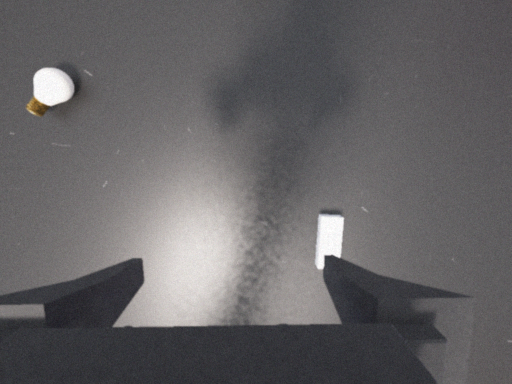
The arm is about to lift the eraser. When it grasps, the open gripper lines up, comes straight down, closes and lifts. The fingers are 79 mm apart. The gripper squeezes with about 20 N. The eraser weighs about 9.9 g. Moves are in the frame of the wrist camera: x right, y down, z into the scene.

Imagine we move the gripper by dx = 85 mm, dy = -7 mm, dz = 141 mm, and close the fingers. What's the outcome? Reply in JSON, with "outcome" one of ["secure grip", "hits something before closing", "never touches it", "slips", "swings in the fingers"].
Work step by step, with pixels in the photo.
Open fingertips: (292, 219) and (372, 217)
Their height above the table: 6 mm
Way in: clear.
The fingers overlap it by 5 mm from their tips.
Width at the pads: 21 mm
Once gripped, the pads press on it head-on.
Weight: about 9.9 g
Center of mass: (328, 241), 23 mm horizontally from the middle of where it's gripped
The pads can hold that.
Answer: {"outcome": "secure grip"}

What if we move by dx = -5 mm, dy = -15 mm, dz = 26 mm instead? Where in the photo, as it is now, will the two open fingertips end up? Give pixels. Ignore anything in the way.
(155, 226) and (301, 223)

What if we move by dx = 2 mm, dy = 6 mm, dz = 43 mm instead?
(176, 258) and (307, 255)

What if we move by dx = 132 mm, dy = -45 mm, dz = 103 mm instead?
(354, 178) and (449, 176)

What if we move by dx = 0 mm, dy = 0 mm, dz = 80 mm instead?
(190, 237) and (295, 235)
